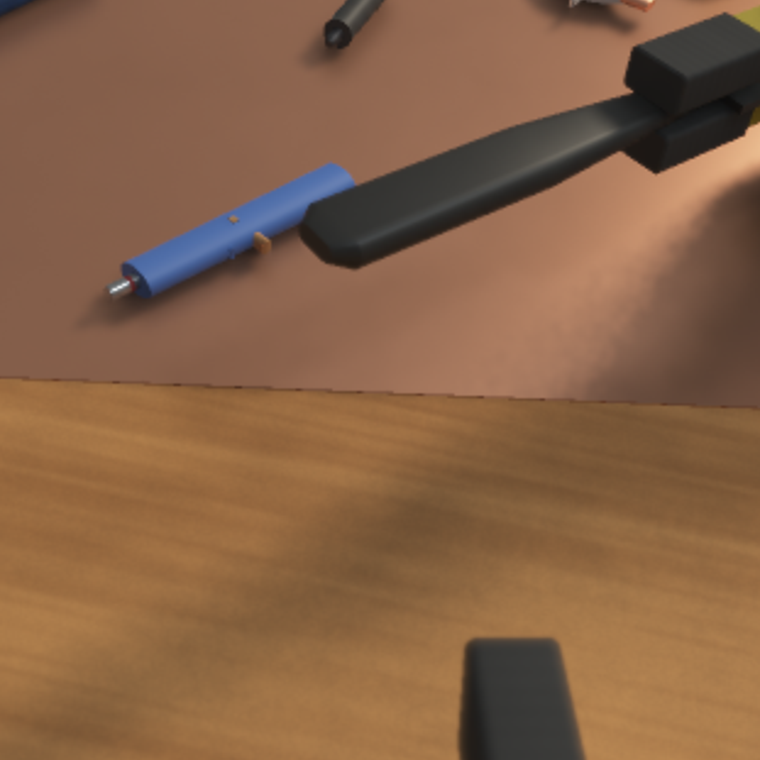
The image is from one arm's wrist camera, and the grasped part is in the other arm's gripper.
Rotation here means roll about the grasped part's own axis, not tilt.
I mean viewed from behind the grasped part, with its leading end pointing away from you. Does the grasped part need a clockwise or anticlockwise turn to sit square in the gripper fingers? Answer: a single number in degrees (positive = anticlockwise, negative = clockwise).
-4
